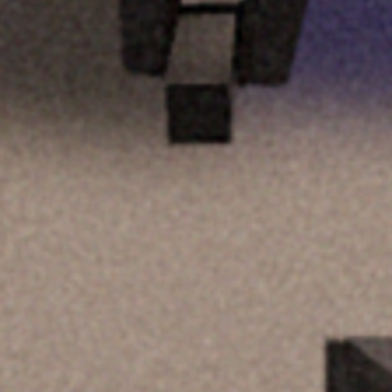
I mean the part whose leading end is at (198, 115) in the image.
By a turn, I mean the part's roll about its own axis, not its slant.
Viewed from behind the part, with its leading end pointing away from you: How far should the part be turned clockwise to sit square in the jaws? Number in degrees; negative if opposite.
-8

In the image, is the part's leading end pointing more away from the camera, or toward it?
Toward
